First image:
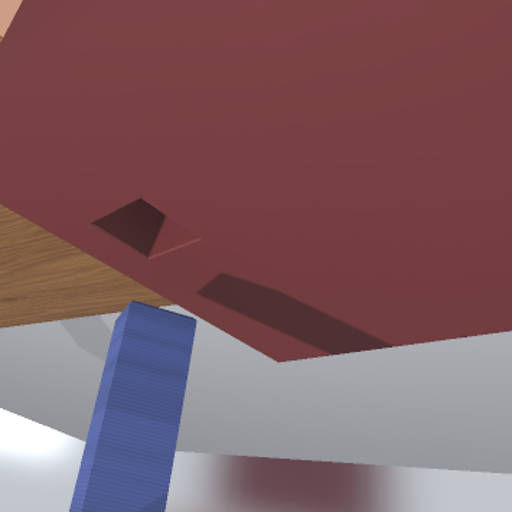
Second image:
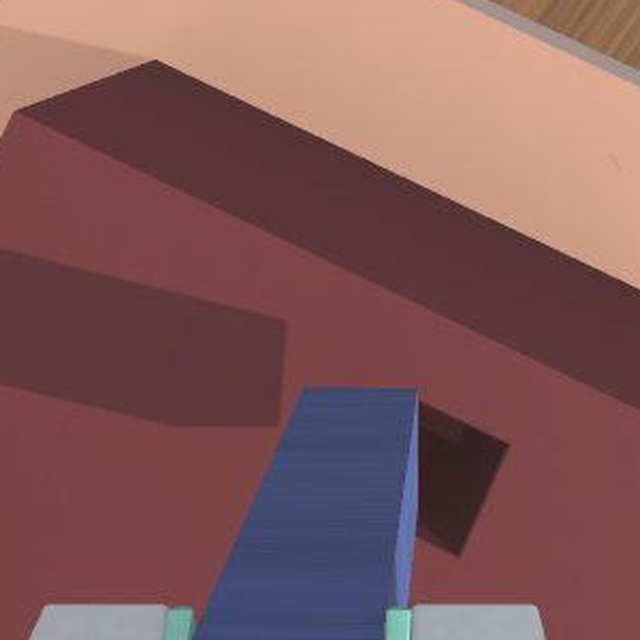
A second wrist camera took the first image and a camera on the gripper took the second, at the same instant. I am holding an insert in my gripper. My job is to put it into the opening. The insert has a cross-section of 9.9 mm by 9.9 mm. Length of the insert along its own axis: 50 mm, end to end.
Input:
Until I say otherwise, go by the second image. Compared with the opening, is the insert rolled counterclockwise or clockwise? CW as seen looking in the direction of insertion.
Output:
counterclockwise
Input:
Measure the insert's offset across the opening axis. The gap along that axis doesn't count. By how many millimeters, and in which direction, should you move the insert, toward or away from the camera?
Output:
6 mm away from the camera
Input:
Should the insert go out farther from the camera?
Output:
Yes
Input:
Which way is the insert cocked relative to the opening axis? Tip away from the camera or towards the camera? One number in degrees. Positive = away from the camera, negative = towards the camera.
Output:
3
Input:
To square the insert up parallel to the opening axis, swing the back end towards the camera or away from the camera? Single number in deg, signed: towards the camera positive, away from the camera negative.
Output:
-3
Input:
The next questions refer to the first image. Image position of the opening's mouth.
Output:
(144, 231)
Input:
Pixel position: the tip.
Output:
(155, 317)
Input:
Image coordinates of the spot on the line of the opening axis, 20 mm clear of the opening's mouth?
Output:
(112, 363)
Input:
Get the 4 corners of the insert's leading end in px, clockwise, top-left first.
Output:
(133, 300), (193, 317), (173, 333), (119, 317)
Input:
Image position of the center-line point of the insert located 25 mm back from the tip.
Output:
(116, 502)
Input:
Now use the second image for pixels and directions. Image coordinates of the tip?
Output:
(360, 446)
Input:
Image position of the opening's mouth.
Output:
(428, 475)
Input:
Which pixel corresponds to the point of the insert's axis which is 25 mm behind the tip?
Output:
(323, 593)
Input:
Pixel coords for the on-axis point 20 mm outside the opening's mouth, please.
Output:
(422, 594)
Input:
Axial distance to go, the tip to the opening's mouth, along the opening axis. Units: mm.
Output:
10 mm
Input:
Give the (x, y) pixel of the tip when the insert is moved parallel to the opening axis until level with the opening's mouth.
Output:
(368, 402)
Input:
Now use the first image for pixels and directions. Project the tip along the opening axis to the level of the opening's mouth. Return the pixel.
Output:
(166, 261)
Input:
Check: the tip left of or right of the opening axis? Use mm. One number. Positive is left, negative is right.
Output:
-4
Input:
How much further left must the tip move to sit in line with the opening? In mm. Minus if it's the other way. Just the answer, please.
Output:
4
